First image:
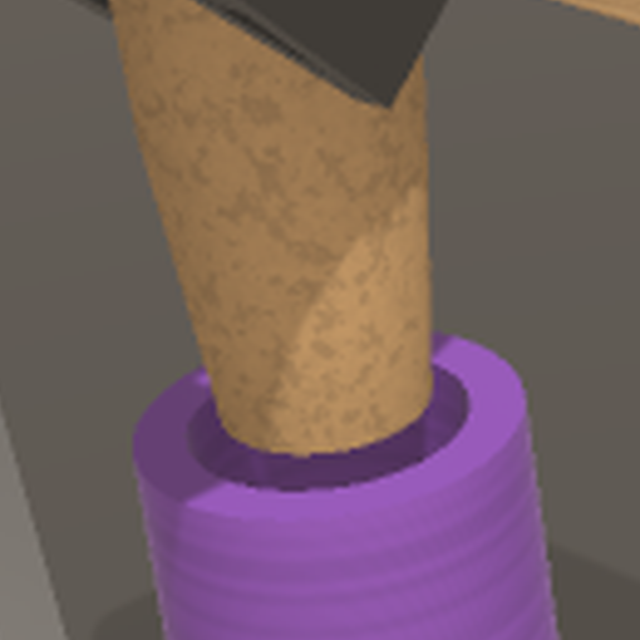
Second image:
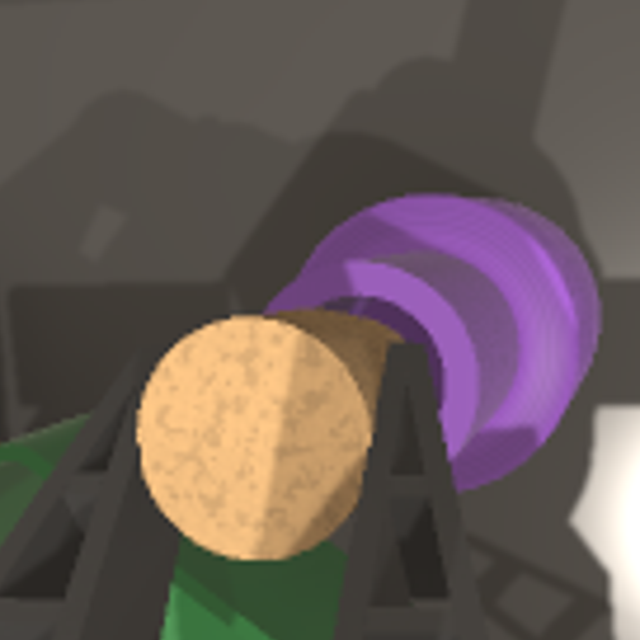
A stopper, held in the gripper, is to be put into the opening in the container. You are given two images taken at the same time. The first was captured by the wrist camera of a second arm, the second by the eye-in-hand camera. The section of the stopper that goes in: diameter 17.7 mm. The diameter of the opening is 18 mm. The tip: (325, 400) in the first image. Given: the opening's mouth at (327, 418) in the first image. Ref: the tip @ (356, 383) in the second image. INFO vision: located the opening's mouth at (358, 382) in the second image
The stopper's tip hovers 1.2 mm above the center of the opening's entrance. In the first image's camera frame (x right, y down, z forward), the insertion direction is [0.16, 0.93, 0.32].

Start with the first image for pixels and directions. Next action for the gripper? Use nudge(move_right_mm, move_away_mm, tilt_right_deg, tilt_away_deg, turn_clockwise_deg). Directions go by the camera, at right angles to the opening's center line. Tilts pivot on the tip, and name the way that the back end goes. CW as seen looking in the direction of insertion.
nudge(-0.1, -0.1, 0, 0, 0)
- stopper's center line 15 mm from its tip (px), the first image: (291, 183)
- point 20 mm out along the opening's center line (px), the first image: (281, 127)
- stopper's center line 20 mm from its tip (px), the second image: (311, 407)
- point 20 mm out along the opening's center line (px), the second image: (313, 407)
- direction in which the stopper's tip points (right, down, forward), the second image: [0.00, -0.14, 0.99]
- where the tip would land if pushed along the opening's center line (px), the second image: (358, 381)
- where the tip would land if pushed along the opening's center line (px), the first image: (328, 417)
